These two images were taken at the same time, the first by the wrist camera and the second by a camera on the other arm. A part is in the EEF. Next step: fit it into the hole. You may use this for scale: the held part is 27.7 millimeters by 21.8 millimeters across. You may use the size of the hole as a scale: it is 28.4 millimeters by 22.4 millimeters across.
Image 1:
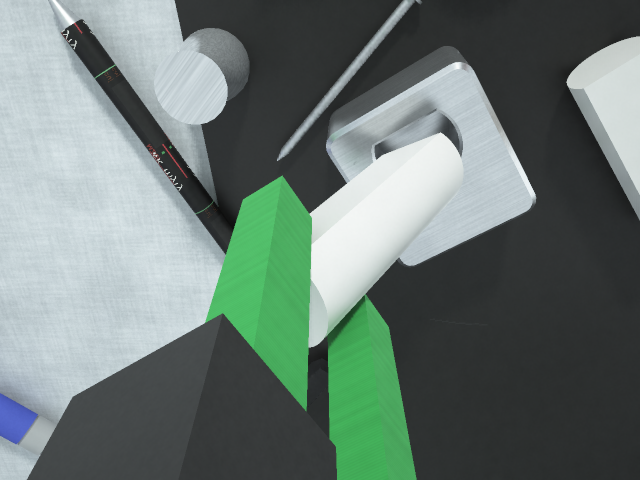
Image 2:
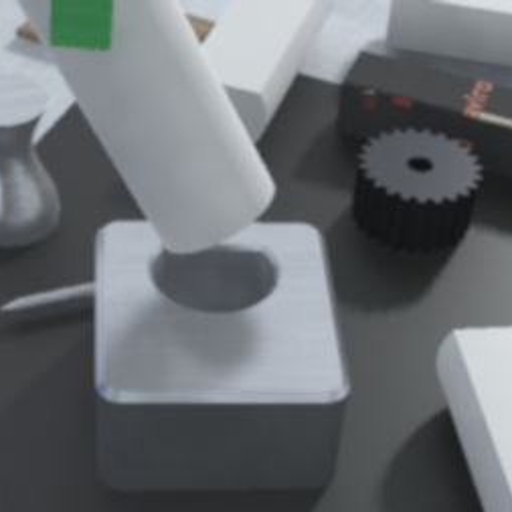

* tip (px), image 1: [421, 166]
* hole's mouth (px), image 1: [416, 149]
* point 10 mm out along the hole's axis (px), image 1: [419, 160]
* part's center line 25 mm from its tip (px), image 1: [382, 202]
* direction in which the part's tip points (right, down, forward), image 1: [0.56, -0.49, 0.67]
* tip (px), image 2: [217, 213]
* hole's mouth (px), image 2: [214, 269]
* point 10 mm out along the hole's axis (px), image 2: [216, 234]
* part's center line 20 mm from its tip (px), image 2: [174, 137]
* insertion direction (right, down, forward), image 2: [-0.08, 0.66, 0.74]
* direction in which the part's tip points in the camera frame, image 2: [0.43, 0.70, 0.57]
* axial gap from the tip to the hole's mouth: 16 mm
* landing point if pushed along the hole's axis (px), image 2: [214, 269]
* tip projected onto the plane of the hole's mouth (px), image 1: [416, 149]
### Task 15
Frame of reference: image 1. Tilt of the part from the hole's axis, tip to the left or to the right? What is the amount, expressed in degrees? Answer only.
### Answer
31 degrees right
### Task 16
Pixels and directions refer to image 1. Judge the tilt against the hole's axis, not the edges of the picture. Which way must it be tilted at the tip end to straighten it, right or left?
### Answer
left
